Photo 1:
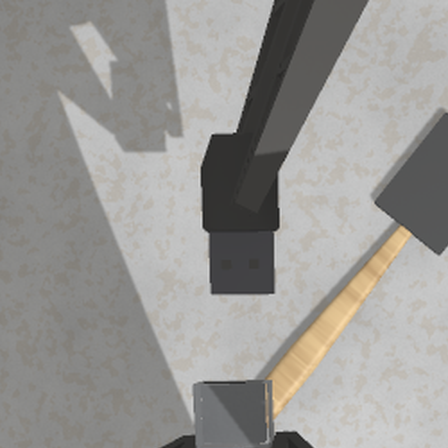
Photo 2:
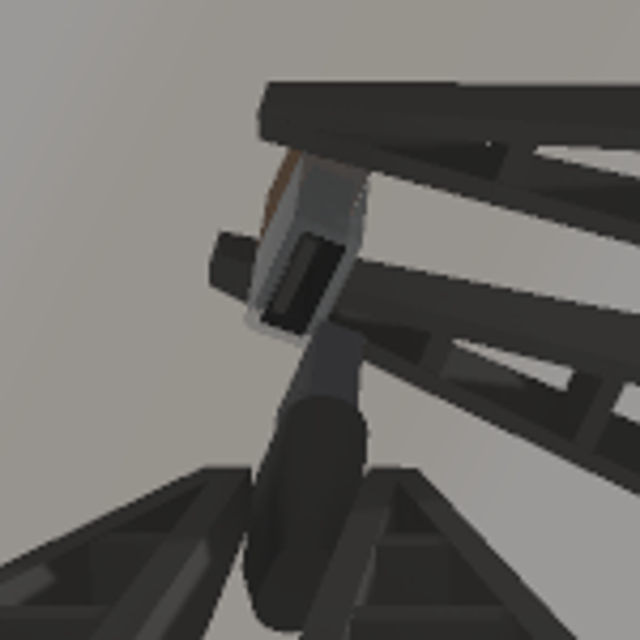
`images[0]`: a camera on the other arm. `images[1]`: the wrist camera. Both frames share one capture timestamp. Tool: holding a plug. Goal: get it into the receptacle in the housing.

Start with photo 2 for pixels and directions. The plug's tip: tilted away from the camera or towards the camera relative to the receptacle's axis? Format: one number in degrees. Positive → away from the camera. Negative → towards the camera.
0.7
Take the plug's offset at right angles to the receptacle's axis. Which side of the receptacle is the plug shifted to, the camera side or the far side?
The camera side, 2.6 mm.
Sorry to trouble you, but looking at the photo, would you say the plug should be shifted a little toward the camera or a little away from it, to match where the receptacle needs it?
away
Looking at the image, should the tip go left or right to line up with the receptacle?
Left
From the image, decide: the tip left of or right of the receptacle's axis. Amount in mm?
Right, 2.8 mm
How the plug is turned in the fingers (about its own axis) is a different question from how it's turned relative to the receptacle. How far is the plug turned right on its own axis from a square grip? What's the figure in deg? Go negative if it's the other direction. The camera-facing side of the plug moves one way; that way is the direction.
23.8
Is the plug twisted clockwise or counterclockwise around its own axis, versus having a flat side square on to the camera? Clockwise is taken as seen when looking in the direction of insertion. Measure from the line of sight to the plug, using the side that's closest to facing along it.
Clockwise
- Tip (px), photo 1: (243, 294)
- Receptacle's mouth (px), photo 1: (232, 382)
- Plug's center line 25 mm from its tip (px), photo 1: (239, 161)
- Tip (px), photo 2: (320, 373)
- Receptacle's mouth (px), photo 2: (302, 285)
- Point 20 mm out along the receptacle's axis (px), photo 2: (284, 409)
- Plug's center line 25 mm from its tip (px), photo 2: (299, 551)
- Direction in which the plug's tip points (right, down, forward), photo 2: [-0.03, -0.65, 0.76]
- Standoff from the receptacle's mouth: 17.2 mm
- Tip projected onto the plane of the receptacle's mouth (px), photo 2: (333, 268)
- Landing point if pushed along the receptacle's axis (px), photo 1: (247, 382)
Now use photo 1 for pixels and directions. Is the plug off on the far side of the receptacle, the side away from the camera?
No
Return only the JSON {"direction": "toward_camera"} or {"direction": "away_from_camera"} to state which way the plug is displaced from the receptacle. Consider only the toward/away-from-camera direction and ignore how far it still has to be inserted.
{"direction": "toward_camera"}
